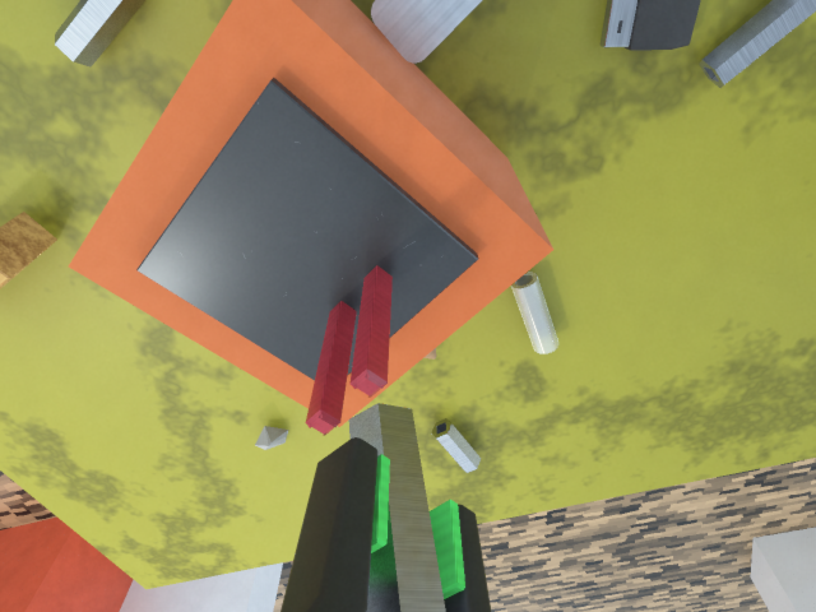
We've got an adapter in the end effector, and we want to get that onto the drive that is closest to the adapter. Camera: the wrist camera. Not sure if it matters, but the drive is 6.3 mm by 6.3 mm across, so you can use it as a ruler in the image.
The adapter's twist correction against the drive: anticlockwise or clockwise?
The twist correction is clockwise.
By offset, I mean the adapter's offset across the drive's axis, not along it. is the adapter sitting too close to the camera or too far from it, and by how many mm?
too far from the camera, 0.8 mm
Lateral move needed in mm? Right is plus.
-3.7 mm
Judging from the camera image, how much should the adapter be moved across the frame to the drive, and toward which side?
3.7 mm toward the left
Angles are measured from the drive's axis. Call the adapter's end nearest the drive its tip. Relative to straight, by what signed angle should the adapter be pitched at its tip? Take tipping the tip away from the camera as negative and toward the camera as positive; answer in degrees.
-7.8°
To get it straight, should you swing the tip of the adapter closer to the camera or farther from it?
farther
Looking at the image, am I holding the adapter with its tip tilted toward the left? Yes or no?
Yes
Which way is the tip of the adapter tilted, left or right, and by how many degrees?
Left, 8.1 degrees
